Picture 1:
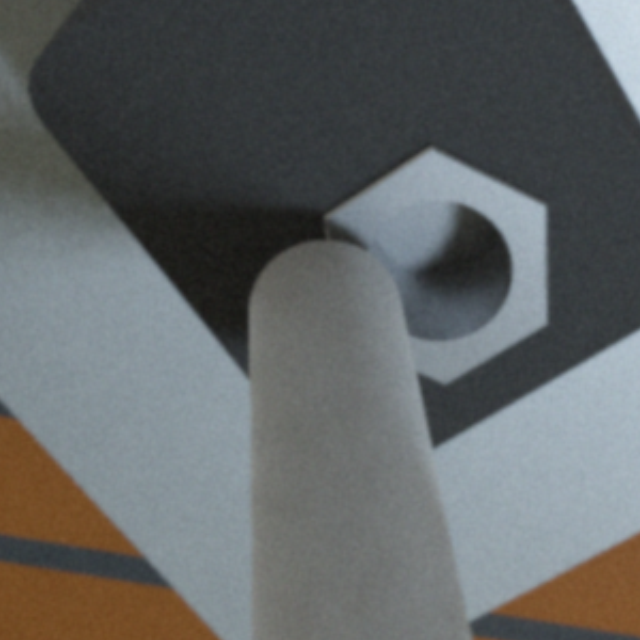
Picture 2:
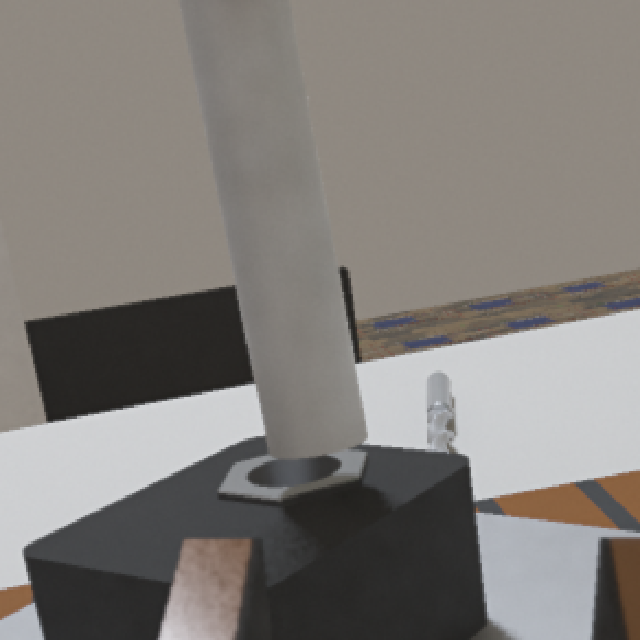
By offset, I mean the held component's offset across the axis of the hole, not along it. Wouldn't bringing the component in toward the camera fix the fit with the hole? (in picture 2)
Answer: No
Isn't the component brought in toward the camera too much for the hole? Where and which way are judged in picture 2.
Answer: Yes
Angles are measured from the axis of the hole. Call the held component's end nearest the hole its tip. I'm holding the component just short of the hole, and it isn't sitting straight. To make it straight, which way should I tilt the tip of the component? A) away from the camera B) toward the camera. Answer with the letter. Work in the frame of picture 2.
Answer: A
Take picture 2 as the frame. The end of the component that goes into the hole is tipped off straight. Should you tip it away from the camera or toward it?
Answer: away
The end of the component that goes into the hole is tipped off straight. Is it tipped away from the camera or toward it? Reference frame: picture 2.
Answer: toward
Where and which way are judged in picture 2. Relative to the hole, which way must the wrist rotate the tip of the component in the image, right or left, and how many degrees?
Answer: Left, 2 degrees
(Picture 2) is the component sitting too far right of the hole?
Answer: yes
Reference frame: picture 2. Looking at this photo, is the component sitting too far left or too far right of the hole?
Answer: It's sitting too far right.
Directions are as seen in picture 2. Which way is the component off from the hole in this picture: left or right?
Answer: right
